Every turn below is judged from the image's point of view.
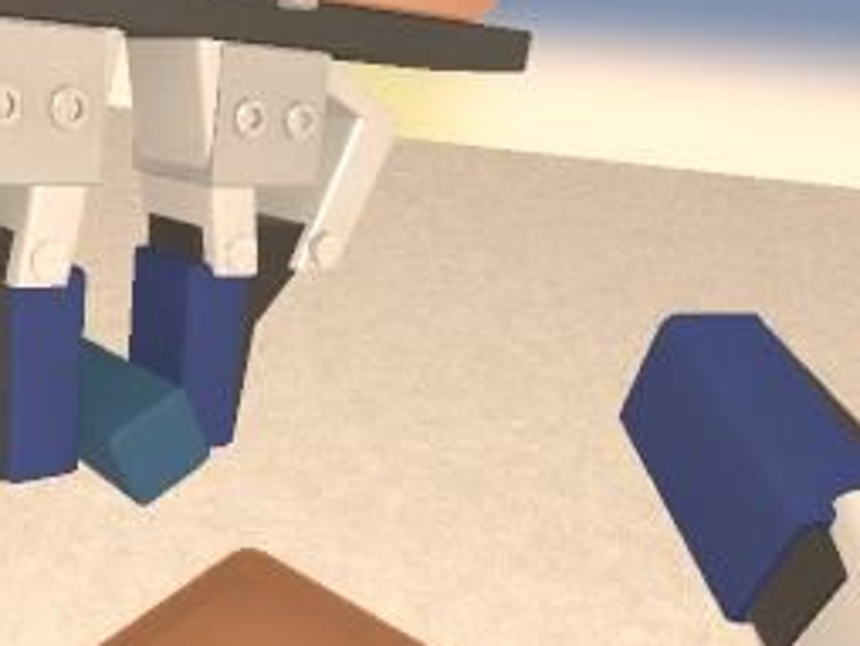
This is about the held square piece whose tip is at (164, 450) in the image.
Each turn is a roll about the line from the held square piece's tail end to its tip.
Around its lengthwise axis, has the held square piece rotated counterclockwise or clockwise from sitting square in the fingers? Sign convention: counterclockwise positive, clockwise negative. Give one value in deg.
28
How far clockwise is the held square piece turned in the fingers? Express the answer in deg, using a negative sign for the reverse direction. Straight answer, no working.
-28
